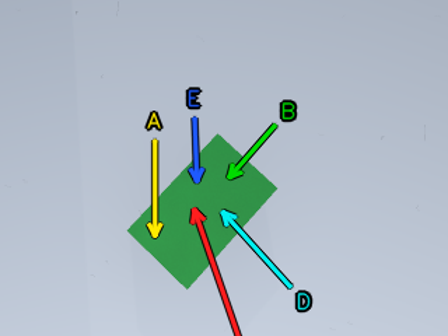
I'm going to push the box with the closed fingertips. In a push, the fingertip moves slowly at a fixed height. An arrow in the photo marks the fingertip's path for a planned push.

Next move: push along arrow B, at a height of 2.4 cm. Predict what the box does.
It slides along with almost no turn.
